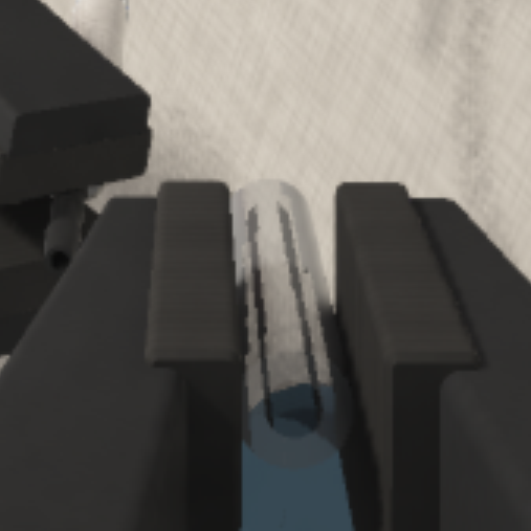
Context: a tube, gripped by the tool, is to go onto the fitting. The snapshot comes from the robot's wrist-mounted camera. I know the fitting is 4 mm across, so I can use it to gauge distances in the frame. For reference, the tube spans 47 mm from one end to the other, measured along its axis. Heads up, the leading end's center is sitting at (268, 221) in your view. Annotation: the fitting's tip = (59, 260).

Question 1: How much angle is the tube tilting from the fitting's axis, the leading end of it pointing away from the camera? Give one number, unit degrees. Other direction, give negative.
3
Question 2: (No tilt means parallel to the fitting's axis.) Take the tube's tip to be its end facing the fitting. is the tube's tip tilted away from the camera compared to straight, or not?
yes
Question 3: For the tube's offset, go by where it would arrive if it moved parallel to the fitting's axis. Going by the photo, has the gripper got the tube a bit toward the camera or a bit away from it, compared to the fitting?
A bit toward the camera, 4.8 mm.
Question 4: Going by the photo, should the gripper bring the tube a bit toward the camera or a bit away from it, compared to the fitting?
A bit away from the camera, 4.8 mm.
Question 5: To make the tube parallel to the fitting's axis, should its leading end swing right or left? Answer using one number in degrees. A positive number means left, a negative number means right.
1
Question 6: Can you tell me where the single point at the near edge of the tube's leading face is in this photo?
(268, 177)
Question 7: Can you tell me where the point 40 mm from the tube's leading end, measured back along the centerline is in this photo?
(289, 375)
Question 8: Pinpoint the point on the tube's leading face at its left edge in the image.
(224, 220)
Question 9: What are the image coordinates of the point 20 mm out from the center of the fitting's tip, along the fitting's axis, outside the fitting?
(45, 342)
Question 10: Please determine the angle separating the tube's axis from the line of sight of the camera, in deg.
17 degrees
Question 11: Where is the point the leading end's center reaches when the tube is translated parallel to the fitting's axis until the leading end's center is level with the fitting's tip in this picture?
(267, 217)
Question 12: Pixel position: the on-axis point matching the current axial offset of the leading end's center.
(58, 265)
